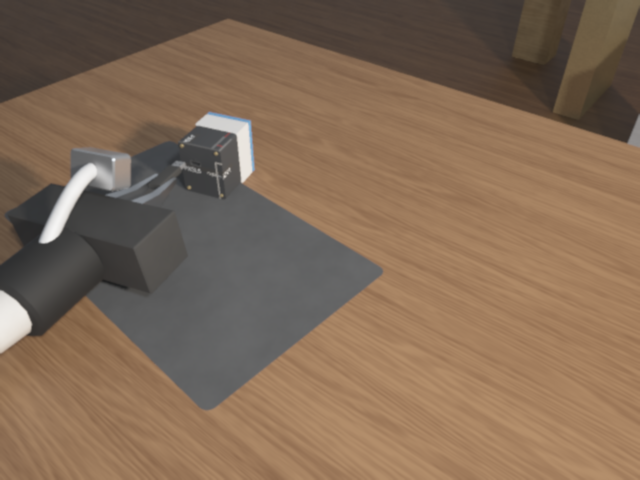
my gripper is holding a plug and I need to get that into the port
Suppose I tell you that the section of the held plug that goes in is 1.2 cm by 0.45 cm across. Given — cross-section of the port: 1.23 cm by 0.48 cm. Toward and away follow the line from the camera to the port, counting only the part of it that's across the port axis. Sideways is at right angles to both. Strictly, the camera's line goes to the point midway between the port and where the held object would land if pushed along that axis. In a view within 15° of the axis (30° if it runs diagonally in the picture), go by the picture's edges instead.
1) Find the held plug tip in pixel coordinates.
[181, 163]
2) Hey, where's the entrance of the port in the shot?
[195, 163]
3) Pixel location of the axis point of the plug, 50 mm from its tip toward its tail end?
[155, 186]
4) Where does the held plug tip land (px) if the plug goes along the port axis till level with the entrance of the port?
[184, 160]
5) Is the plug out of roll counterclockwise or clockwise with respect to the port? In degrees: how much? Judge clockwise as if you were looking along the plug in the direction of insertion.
Hard to tell from this view: probably between 20° clockwise and 12° counterclockwise. A closer look or another angle would help.
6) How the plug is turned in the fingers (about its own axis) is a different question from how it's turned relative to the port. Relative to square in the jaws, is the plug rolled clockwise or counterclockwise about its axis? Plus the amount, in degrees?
Unclear from this view: somewhere between 15° clockwise and 17° counterclockwise. I'd look again from closer, or from another side.
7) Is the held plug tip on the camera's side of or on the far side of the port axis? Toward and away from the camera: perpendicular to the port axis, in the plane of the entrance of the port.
Far side
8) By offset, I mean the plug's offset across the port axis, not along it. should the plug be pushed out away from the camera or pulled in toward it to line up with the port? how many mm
pulled in toward the camera, 9.9 mm
